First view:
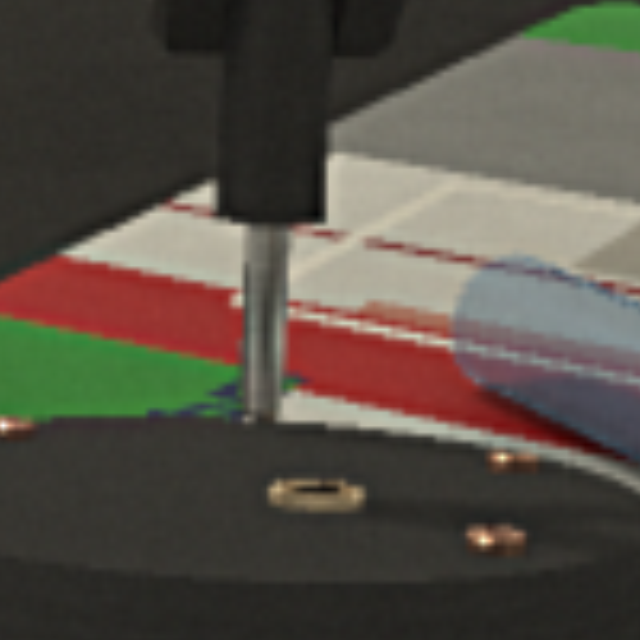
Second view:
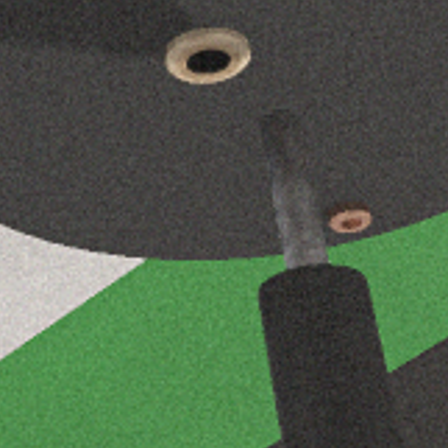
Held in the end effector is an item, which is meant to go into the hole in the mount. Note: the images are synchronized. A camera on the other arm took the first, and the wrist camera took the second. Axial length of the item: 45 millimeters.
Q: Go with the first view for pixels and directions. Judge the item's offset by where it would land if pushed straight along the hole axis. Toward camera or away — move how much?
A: 2.5 mm away from the camera.
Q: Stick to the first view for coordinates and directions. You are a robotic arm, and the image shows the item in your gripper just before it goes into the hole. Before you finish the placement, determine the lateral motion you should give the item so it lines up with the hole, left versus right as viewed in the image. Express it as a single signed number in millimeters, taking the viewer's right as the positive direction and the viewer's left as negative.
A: +5.5 mm
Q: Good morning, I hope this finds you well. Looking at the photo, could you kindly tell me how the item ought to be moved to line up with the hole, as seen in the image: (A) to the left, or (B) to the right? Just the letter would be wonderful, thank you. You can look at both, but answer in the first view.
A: B
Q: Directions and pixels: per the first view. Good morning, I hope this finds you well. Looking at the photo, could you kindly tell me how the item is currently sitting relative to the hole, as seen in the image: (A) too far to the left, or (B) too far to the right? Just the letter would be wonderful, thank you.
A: A
